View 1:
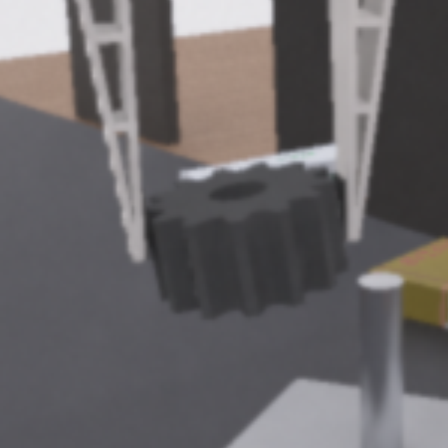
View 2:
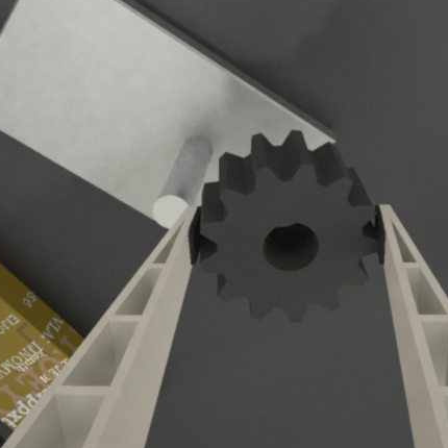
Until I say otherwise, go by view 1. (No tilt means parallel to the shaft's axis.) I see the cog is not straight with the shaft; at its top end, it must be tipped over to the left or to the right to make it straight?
It must be tipped to the right.
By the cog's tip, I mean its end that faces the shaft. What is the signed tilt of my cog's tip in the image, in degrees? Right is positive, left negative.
7.5°
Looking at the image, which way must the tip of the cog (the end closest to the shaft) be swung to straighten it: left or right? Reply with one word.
left
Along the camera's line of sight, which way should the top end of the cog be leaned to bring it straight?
Away from the camera
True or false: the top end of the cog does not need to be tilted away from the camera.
False
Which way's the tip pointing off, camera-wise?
Away from the camera.
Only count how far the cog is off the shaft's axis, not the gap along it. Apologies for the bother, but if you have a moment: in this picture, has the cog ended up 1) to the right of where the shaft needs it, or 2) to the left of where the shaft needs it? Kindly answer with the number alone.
2
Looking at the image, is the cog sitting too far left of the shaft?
Yes
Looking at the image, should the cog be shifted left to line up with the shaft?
No
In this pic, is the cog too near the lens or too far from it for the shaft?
Too near
